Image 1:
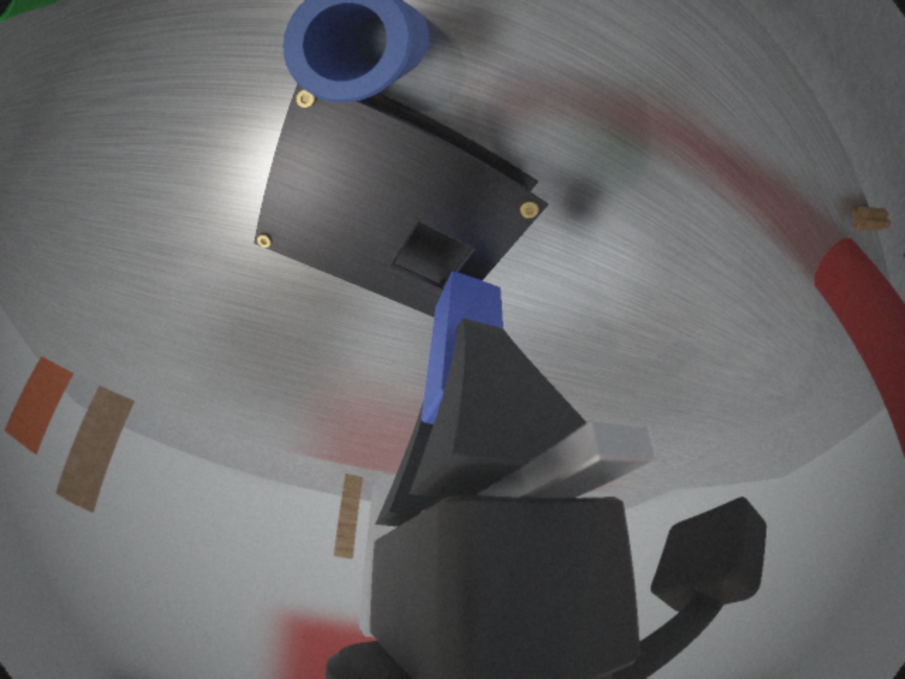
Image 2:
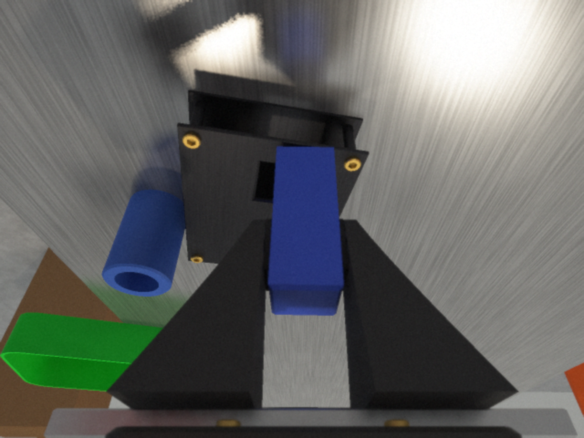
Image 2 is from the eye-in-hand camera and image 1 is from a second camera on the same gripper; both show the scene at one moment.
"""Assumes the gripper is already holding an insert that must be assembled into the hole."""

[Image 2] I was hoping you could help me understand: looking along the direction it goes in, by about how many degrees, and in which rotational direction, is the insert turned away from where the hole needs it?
10° counterclockwise
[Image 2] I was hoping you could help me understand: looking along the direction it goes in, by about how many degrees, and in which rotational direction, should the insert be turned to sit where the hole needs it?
10° clockwise
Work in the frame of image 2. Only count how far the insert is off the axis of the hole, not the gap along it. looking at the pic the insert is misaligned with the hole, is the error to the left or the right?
to the right
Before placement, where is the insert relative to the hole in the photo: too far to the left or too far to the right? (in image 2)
It's too far to the right.
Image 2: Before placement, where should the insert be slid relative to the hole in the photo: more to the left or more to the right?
It should be slid more to the left.
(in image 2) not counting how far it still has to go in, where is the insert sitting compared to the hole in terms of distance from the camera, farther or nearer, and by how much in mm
nearer, 19 mm
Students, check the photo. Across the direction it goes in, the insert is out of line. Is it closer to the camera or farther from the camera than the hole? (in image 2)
Closer
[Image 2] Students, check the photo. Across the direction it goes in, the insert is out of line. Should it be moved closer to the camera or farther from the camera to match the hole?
Farther
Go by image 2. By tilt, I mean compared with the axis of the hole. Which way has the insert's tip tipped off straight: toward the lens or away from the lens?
Toward the lens, by 2°.
